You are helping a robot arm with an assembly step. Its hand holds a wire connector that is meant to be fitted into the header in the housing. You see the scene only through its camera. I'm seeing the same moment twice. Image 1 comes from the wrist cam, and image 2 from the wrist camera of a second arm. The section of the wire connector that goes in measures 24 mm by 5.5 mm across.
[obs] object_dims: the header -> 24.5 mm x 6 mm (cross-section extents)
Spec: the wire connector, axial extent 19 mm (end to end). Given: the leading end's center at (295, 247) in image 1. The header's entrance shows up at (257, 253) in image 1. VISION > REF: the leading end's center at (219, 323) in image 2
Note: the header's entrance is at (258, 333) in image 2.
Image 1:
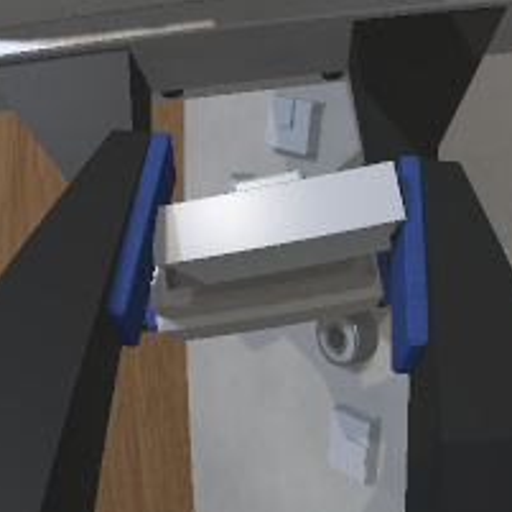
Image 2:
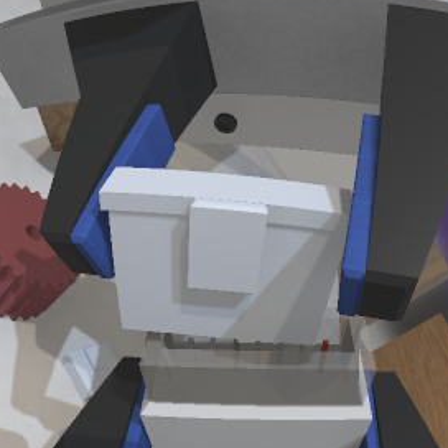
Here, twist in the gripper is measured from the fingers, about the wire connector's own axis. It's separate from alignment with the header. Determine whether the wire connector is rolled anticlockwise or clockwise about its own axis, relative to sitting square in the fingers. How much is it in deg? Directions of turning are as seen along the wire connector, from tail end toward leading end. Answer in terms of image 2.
15° anticlockwise
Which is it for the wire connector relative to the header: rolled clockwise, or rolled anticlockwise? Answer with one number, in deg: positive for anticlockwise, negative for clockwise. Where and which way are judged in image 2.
0
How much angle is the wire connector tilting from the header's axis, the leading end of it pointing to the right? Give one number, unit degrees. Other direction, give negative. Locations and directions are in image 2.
-6
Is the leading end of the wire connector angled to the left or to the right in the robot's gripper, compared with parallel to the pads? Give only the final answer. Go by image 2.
left
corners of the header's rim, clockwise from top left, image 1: (162, 245), (346, 215), (354, 260), (167, 290)
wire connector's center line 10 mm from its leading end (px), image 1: (285, 232)
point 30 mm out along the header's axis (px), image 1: (228, 180)
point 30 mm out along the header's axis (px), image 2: (267, 96)
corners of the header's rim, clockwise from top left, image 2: (168, 314), (348, 318), (355, 352), (161, 348)
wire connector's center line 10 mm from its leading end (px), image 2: (224, 259)
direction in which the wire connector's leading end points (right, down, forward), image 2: [-0.12, 0.71, 0.69]
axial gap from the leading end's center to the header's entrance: 1.4 mm
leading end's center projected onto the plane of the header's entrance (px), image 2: (219, 330)
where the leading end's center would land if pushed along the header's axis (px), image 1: (295, 249)
